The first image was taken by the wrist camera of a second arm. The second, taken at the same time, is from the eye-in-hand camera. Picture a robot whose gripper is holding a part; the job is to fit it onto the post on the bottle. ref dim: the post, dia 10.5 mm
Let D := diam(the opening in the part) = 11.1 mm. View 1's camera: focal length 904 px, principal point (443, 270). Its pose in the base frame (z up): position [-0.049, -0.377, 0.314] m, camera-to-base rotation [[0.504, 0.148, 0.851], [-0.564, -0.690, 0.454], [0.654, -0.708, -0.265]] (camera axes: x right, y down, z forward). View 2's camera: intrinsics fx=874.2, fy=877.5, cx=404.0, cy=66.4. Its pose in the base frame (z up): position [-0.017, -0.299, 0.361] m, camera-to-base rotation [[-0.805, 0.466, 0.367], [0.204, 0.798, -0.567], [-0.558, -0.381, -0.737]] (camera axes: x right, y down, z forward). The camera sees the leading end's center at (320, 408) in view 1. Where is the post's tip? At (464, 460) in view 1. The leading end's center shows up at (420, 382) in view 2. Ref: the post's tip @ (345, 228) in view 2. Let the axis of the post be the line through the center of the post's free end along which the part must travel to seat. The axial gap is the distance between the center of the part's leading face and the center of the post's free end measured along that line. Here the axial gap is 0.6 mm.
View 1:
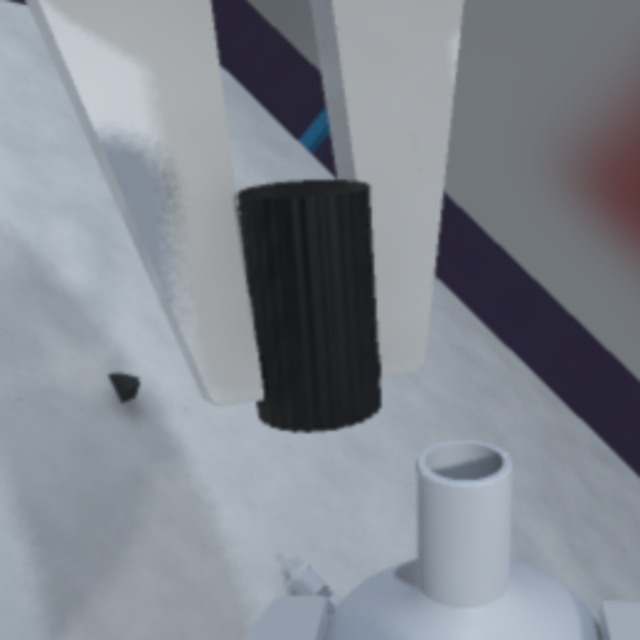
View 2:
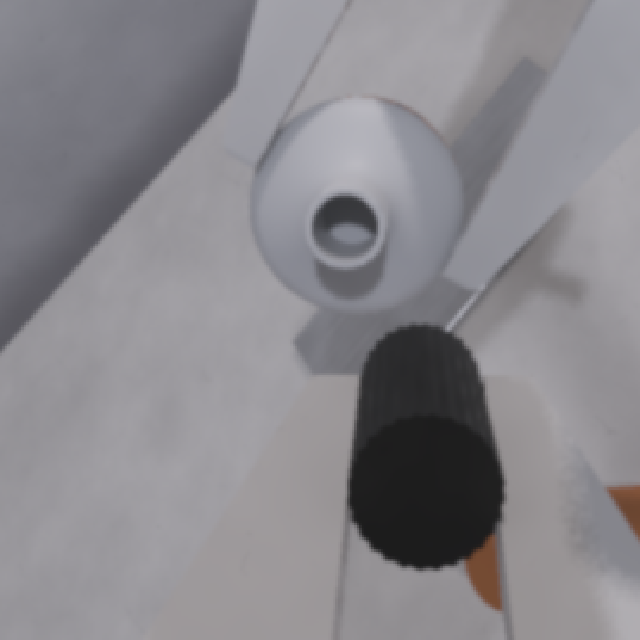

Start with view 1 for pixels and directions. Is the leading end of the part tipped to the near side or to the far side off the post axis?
Near side
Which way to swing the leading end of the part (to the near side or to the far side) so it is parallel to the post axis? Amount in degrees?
Far side, 3 degrees
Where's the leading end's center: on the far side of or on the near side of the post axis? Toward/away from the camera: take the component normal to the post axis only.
Far side
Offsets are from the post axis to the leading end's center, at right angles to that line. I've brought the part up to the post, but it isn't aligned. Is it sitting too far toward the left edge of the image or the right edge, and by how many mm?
The left edge, 16.6 mm
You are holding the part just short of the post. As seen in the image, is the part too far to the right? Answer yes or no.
No
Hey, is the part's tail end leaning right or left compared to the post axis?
Left
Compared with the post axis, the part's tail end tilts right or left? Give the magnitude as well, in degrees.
Left, 2 degrees
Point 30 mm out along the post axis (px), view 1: (466, 192)
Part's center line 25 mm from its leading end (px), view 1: (305, 207)
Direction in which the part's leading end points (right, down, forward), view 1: [0.04, 0.97, 0.23]
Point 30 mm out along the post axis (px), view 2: (320, 277)
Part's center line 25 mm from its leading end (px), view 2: (425, 481)
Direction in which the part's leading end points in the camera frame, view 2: [0.00, -0.02, 1.00]
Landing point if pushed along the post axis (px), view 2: (420, 381)
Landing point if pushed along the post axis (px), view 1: (320, 412)
